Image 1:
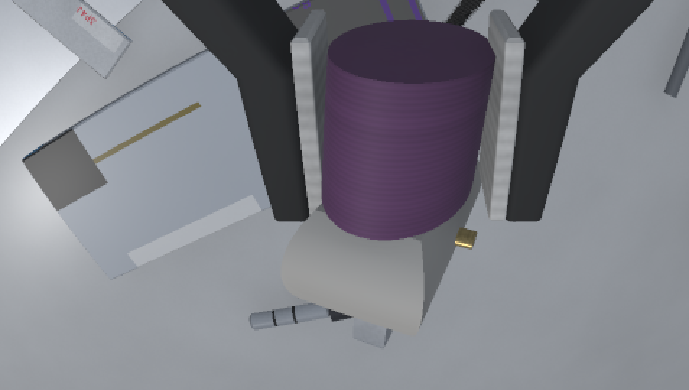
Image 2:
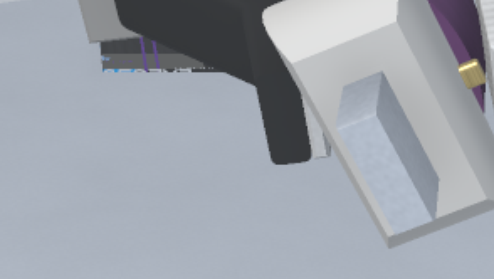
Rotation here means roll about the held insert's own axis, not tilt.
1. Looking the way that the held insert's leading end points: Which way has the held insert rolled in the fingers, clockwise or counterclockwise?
clockwise
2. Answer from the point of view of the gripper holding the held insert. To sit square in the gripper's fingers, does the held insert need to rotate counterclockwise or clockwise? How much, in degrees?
18° counterclockwise
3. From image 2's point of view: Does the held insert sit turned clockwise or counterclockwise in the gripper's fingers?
counterclockwise
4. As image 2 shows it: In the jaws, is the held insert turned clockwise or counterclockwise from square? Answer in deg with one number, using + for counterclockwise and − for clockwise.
+18
